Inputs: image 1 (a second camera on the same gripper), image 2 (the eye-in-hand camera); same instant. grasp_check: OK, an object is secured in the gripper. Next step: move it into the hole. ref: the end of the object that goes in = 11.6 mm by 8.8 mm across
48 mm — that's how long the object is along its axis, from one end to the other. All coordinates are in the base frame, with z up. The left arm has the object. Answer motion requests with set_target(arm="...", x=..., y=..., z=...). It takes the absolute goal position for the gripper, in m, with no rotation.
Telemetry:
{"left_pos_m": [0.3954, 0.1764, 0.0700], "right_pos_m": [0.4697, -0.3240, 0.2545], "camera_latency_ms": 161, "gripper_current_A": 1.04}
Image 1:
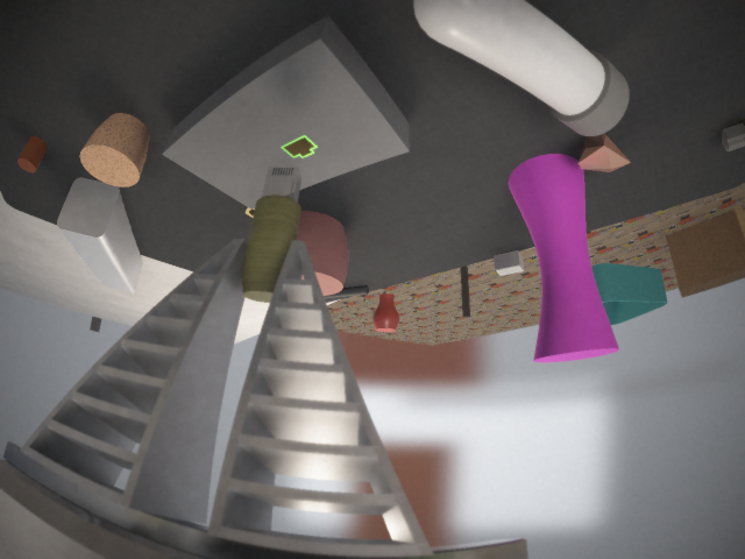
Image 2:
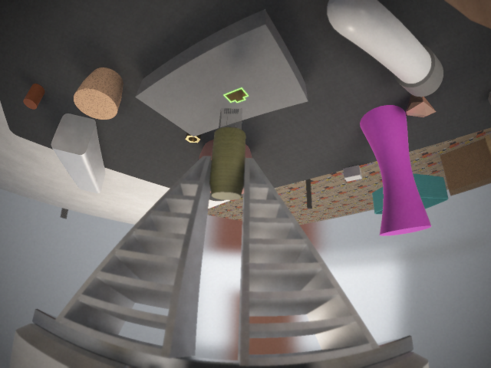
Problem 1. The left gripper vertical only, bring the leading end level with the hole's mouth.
set_target(arm="left", x=0.3954, y=0.1764, z=0.0510)
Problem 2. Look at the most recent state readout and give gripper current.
1.04 A
